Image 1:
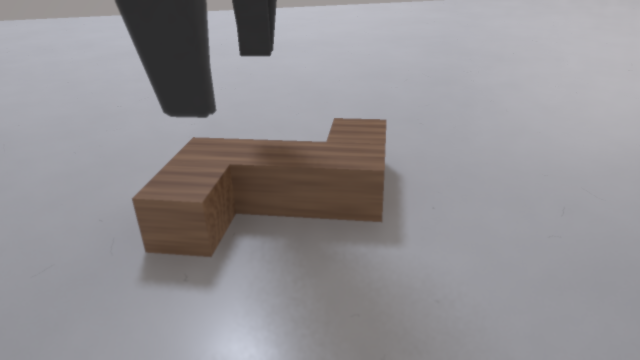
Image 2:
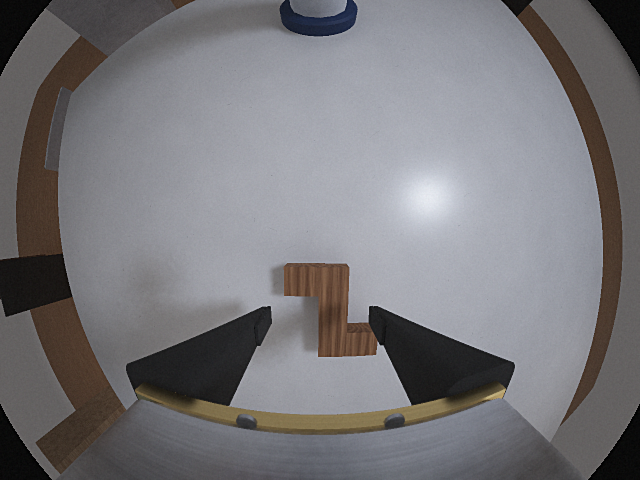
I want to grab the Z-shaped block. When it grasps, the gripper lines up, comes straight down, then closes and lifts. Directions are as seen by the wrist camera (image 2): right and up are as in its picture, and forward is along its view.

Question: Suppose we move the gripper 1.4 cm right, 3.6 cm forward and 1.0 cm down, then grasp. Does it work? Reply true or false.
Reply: true
